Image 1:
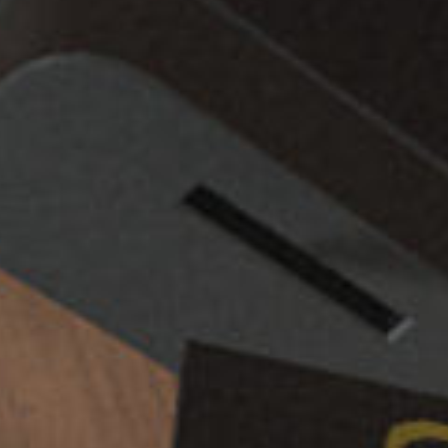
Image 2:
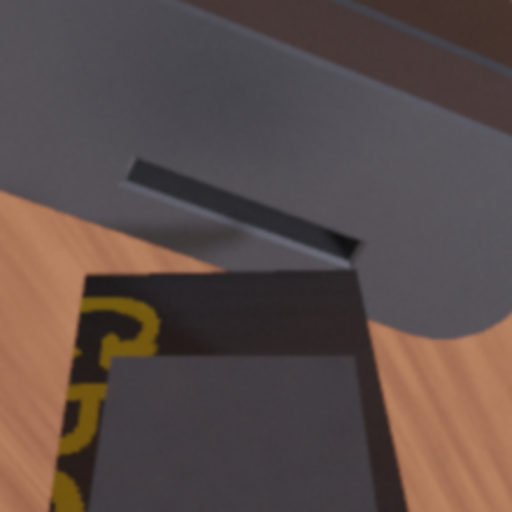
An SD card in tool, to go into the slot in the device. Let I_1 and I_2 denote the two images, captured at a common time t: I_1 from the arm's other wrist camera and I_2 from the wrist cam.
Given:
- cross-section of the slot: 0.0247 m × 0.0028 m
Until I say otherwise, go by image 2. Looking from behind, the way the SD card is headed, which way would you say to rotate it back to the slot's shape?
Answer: Clockwise.
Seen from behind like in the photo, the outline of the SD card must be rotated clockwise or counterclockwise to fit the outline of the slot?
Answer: clockwise
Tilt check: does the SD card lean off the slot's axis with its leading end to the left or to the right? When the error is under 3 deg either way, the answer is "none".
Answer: none
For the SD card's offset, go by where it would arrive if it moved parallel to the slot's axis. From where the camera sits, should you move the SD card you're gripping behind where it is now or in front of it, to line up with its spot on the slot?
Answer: Behind
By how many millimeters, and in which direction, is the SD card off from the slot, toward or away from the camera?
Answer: 1.3 mm toward the camera
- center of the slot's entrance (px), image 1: (297, 265)
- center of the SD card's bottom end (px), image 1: (320, 376)
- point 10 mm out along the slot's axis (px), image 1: (297, 345)
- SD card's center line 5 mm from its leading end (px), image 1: (320, 421)
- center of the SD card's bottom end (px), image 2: (221, 279)
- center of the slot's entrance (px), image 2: (245, 214)
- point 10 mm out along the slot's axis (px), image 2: (248, 278)
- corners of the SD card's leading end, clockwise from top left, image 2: (85, 272), (356, 267), (354, 286), (86, 291)
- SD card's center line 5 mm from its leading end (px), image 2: (222, 316)
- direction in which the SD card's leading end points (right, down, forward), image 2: [-0.03, -0.49, 0.87]
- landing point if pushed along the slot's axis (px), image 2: (220, 204)
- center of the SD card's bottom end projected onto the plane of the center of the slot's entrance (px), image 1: (319, 281)
